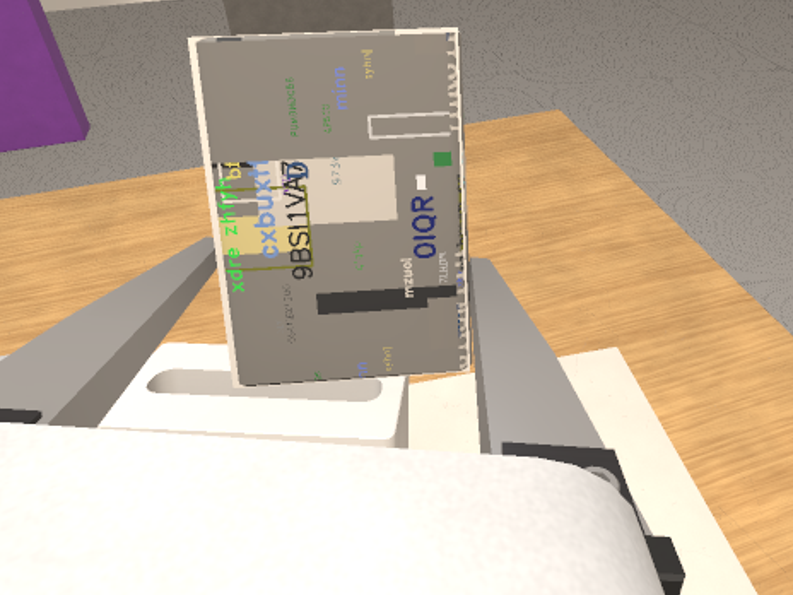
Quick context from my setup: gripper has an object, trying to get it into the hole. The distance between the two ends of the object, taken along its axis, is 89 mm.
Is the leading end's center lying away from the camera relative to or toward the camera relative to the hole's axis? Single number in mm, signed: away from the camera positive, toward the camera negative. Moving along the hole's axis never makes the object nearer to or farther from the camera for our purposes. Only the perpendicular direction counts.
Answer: -6.7
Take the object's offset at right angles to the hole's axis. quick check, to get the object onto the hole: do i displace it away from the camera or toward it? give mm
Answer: away from the camera, 6.7 mm
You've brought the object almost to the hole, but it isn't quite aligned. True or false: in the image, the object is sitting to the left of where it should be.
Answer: False
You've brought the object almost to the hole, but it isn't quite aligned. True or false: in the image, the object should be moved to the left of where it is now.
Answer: True
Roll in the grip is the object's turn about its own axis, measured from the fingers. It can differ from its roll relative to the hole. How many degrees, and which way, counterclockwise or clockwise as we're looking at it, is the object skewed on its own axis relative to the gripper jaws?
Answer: 3 degrees counterclockwise
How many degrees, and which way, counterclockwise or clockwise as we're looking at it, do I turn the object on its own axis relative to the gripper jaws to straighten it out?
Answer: 3 degrees clockwise
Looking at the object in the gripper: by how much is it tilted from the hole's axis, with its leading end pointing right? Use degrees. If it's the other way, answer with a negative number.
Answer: 3
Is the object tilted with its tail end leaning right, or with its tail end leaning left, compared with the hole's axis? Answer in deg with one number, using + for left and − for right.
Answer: 3
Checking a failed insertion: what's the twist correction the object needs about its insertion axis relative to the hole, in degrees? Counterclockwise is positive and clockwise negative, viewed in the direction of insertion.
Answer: -6°
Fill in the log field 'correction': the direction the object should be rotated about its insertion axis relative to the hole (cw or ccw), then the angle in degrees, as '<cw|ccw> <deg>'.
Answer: cw 6
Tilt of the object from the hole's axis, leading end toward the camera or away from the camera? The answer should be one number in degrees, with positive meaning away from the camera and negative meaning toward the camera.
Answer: -4
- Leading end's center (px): (356, 371)
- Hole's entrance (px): (265, 384)
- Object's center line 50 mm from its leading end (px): (341, 191)
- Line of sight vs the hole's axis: 58 degrees
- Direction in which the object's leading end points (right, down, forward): [0.04, 0.98, 0.22]
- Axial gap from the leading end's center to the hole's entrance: 5.3 mm
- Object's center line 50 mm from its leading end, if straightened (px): (353, 194)
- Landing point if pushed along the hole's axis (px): (356, 388)
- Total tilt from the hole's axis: 5 degrees
